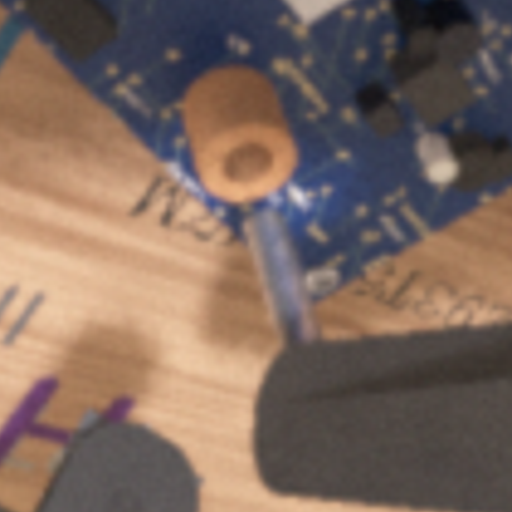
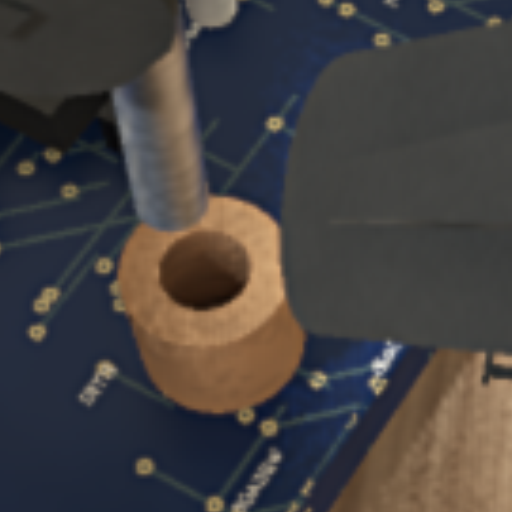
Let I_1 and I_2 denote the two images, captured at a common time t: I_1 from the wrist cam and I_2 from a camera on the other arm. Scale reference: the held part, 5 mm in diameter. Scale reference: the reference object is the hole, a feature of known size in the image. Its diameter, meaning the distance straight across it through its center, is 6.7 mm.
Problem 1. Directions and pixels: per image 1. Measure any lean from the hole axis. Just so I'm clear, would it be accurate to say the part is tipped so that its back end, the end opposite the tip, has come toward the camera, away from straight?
No
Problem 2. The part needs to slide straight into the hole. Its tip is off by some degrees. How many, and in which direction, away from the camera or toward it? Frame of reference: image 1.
3 degrees, toward the camera.
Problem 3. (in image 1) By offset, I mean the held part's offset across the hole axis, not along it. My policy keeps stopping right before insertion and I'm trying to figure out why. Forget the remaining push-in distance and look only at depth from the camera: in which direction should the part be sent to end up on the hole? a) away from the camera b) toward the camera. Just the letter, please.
a
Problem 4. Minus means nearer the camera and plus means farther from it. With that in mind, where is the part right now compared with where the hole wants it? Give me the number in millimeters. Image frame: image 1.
-1.1 mm
